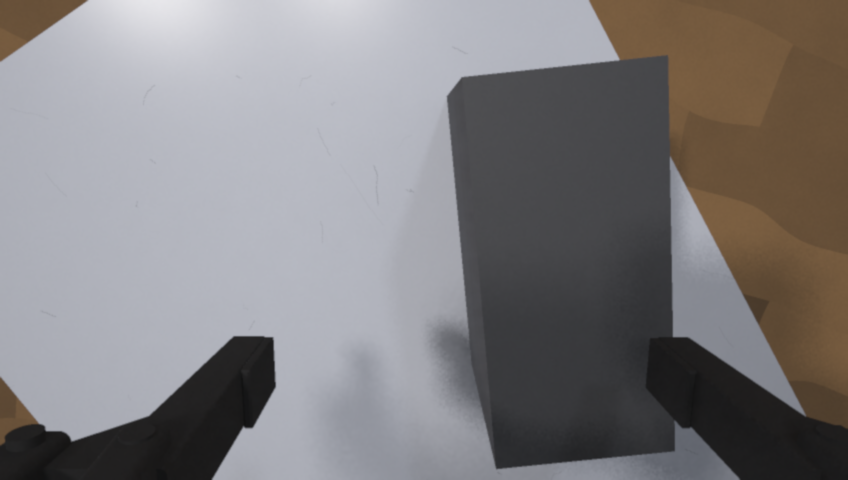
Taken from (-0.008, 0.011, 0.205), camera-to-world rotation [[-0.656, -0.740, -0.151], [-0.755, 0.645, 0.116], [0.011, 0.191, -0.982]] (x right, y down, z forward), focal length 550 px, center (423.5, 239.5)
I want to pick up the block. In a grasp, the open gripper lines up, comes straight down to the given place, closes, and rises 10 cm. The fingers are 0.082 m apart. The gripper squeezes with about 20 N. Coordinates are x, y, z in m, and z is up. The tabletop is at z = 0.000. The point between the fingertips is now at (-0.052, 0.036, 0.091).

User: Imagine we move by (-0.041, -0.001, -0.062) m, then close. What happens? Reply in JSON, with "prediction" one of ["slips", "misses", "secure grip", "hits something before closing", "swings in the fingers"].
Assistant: {"prediction": "secure grip"}
